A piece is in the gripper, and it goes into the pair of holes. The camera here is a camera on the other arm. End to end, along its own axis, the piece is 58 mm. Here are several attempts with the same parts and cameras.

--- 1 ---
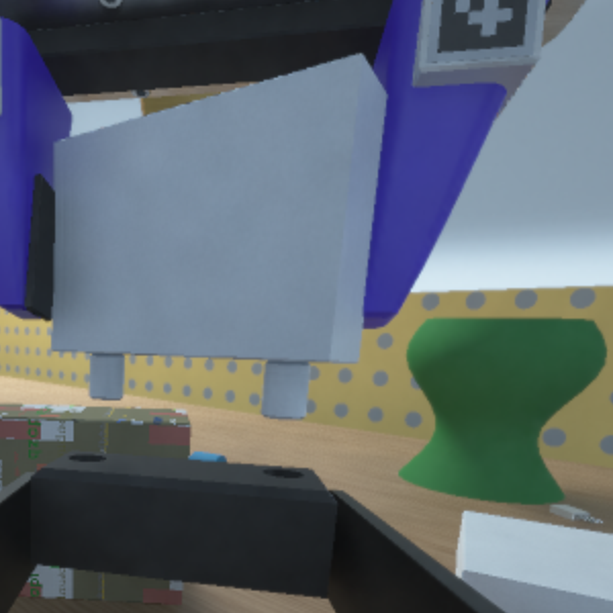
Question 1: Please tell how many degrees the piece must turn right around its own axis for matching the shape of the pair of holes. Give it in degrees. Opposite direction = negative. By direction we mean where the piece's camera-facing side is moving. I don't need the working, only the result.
27
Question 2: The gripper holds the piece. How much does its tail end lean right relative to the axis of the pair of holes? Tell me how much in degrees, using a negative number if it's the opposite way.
0
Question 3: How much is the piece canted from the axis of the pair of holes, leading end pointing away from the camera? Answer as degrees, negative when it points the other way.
0
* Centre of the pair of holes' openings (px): [182, 465]
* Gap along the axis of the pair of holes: 13.7 mm

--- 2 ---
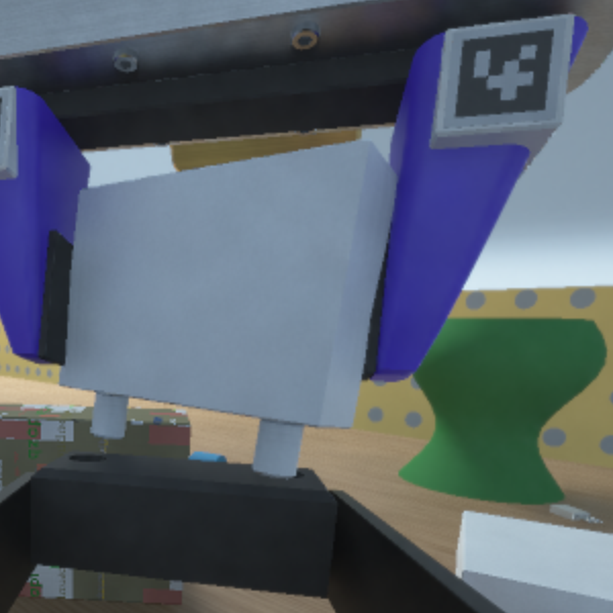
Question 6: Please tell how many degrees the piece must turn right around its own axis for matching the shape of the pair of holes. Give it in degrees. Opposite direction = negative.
30
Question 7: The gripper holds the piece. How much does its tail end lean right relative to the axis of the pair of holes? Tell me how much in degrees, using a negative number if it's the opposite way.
5
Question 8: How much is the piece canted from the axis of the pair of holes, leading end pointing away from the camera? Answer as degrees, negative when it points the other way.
-3
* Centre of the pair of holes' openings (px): [182, 465]
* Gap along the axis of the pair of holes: 3.3 mm

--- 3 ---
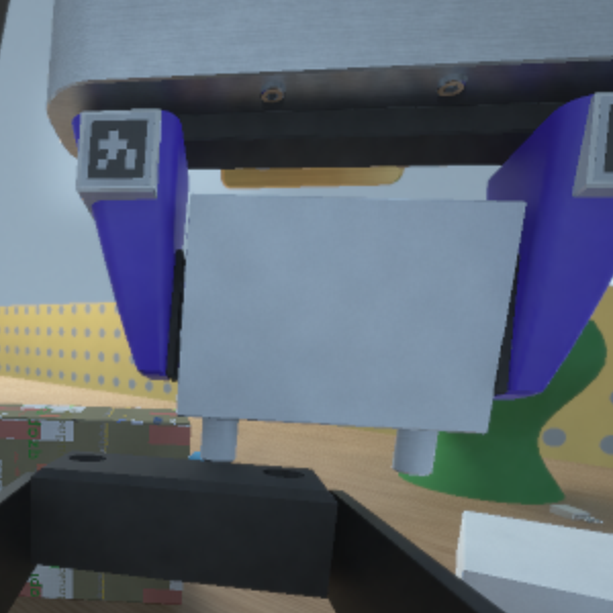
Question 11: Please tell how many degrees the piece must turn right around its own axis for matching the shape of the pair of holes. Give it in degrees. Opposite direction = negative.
-6
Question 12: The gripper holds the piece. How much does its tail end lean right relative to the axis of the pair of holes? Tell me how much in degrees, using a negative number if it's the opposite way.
0
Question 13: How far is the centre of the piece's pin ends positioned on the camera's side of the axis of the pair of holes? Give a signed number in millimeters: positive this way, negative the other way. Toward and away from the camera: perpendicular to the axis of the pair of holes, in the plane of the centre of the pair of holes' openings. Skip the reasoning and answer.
-11.2
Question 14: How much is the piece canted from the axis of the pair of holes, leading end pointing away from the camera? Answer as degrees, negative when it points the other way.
0
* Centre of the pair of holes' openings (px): [182, 465]
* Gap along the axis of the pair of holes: 0.3 mm

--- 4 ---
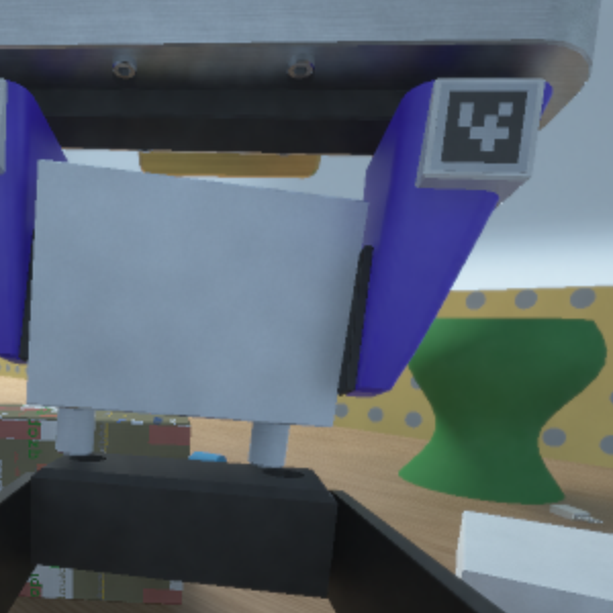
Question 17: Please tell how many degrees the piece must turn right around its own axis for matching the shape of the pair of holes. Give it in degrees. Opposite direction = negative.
-17
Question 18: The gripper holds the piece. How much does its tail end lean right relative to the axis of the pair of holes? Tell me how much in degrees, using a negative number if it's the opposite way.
3
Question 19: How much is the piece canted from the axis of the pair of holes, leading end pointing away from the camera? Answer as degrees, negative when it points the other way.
0
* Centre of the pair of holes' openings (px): [182, 465]
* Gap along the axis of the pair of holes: 1.3 mm

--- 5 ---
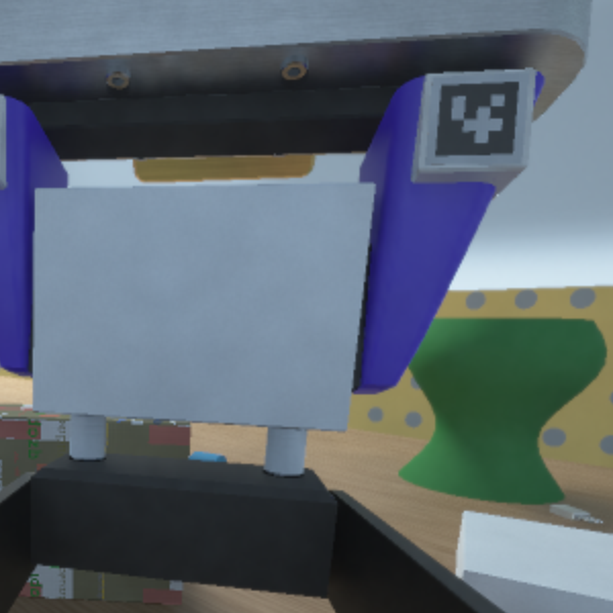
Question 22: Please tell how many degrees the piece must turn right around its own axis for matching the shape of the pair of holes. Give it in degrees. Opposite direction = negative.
0
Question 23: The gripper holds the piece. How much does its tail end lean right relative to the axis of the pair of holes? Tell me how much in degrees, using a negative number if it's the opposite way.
0
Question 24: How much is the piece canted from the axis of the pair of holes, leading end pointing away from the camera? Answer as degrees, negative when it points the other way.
0
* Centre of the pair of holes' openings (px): [182, 465]
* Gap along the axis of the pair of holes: 0.2 mm

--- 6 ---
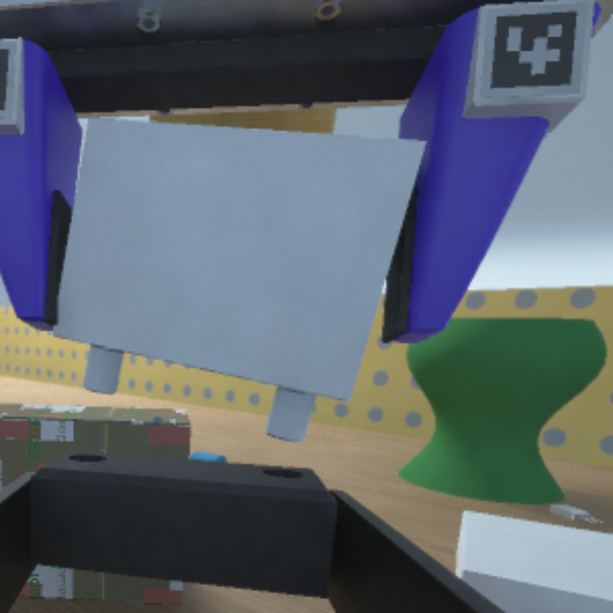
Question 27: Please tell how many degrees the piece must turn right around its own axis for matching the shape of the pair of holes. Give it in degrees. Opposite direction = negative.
10
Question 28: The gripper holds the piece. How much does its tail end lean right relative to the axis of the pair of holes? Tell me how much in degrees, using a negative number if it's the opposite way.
9
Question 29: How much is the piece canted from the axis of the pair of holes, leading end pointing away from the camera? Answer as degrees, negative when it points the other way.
1
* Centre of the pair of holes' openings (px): [182, 465]
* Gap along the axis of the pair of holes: 11.7 mm
